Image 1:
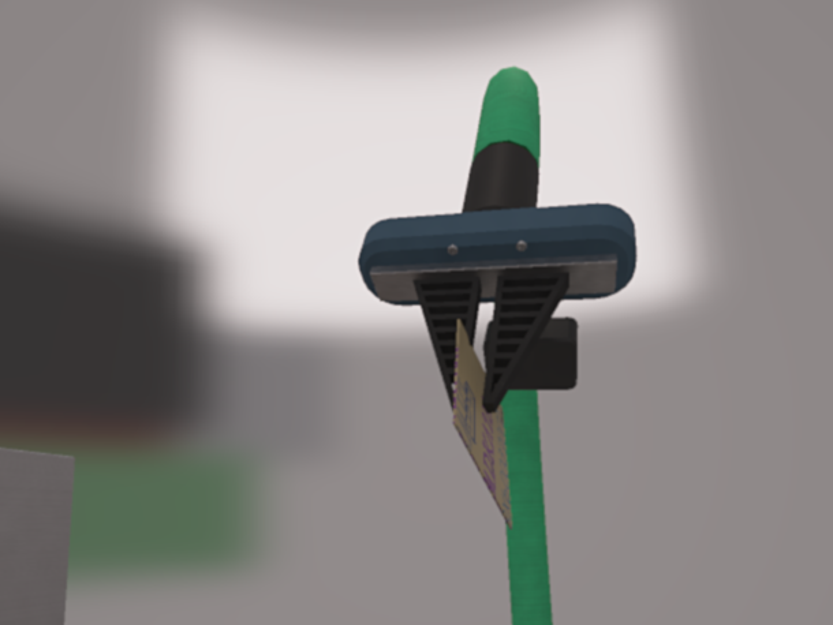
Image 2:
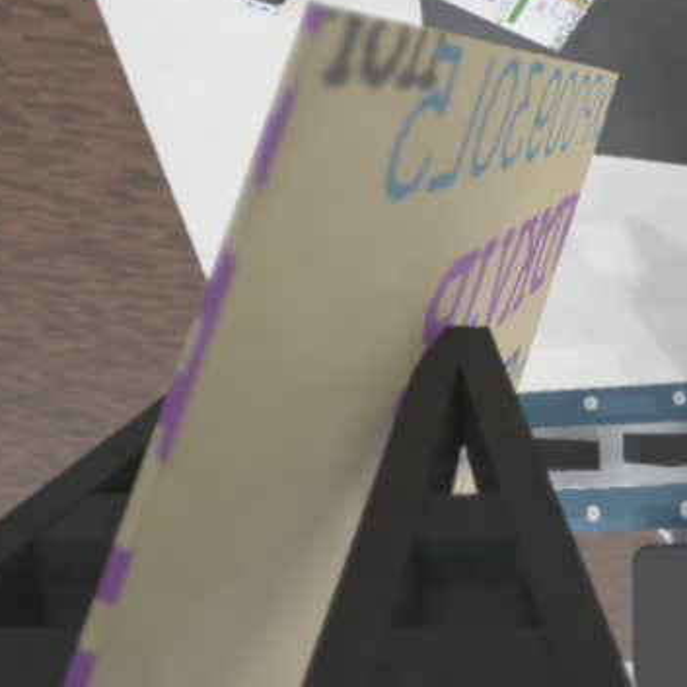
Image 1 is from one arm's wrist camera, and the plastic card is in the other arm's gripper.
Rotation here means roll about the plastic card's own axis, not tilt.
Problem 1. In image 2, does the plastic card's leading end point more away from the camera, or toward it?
Away
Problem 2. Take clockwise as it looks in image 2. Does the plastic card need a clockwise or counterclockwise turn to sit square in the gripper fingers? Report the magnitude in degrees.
Counterclockwise, 18 degrees
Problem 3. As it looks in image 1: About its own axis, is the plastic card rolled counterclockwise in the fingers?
Yes
